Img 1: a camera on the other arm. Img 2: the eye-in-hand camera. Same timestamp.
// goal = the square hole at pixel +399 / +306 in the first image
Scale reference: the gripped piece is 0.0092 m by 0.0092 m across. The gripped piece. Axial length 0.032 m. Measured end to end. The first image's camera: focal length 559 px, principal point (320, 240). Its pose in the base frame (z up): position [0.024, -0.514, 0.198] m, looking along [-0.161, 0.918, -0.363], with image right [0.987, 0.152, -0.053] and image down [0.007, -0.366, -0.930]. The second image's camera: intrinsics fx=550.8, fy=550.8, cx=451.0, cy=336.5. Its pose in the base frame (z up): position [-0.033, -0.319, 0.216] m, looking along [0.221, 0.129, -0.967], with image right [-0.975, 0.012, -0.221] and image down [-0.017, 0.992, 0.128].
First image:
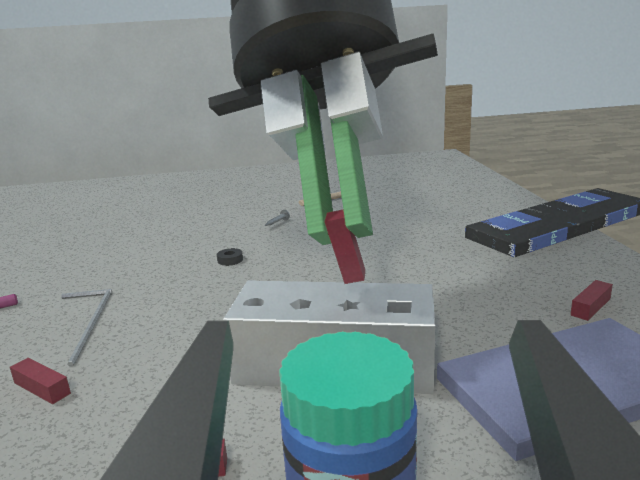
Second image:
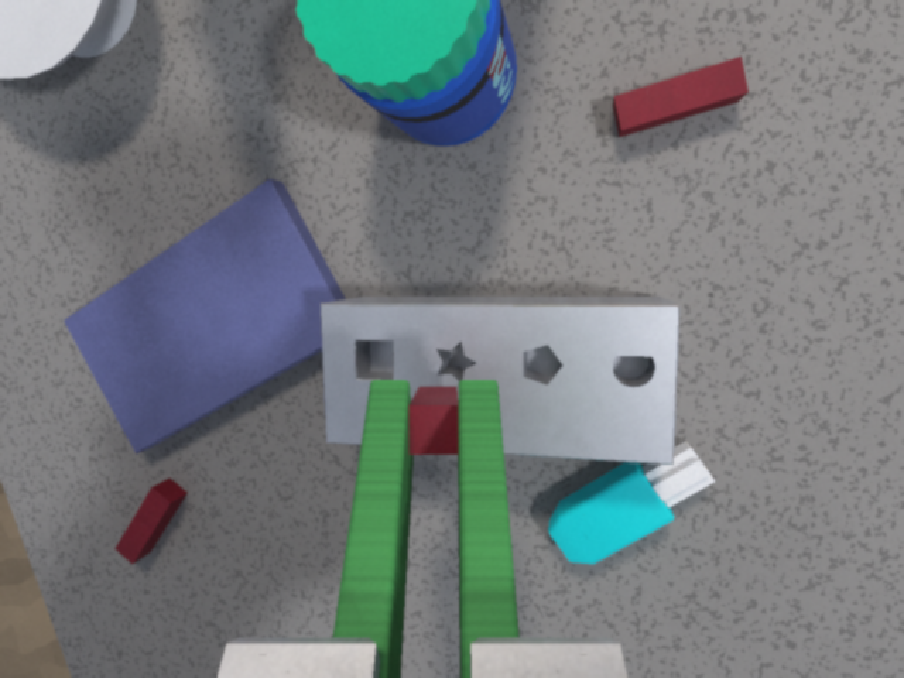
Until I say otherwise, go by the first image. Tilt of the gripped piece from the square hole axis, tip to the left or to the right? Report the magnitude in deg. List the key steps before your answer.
Tip at (355, 277)
30 mm back along its center line: (337, 218)
If it were straight, that would be at (353, 214)
The difference has a component of 15.8 px to the left
At about 2.31 px/mm, that's 15.8 / 2.31 = 6.8 mm
Its tail end leans asin(6.8 / 30) = 13° that way, so its tip points to the right
=> right, 13°
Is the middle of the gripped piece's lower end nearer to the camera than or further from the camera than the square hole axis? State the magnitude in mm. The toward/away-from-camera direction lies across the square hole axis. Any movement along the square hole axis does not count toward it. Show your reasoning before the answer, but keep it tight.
The first image: tip at (355, 277), square hole at (399, 306)
The second image: tip at (437, 405), square hole at (374, 360)
Let g be the gap along the axis, d the offset away from the first image's camera, and s the offset to the right in the first image
s ≈ -19.3 mm
In the first image it looks 13.0 mm out along the axis: 0.88 g + 0.47 d + 0.02 s = 13.0
In the second image it looks 16.6 mm across the axis (down is positive): 0.93 d - 0.37 s = 16.6
Solving: g = 9.8 mm, d = 10.2 mm
=> further, 10.2 mm
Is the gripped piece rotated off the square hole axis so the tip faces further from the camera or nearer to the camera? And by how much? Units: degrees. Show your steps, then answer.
Tip at (355, 277)
30 mm back along its center line: (337, 218)
If it were straight, that would be at (353, 214)
The difference has a component of 2.2 px nearer to the camera
At about 0.76 px/mm, that's 2.2 / 0.76 = 2.9 mm
Its tail end leans asin(2.9 / 30) = 6° that way, so its tip points further from the camera
=> further, 6°
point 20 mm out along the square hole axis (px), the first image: (399, 265)
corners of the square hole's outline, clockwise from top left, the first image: (387, 300), (411, 301), (411, 312), (386, 312)
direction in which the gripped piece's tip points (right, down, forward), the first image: [0.29, 0.86, 0.42]
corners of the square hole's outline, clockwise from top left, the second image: (354, 340), (392, 341), (393, 380), (356, 378)
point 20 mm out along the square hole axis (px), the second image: (343, 374)
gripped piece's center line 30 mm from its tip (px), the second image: (434, 428)
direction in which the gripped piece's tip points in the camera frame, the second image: [0.00, -0.02, 1.00]
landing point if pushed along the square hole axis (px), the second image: (447, 396)
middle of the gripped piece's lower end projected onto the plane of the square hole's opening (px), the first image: (355, 296)
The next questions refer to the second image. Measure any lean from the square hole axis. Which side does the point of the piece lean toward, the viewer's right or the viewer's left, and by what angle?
The viewer's left, 13°
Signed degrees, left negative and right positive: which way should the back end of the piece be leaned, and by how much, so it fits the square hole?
-13°
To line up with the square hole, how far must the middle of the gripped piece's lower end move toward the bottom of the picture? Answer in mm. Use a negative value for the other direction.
-8.7
